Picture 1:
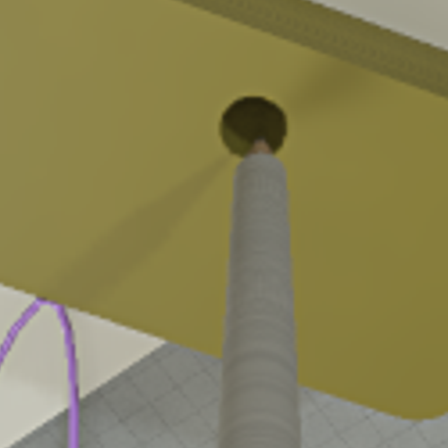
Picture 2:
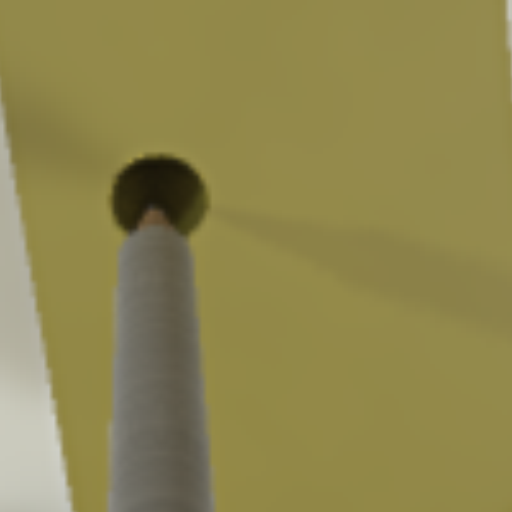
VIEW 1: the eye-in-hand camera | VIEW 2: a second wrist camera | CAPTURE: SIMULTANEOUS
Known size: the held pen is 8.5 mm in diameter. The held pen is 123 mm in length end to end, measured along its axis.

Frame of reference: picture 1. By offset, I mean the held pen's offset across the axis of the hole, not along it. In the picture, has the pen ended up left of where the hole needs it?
No
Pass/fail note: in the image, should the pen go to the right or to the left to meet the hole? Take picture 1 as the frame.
To the left
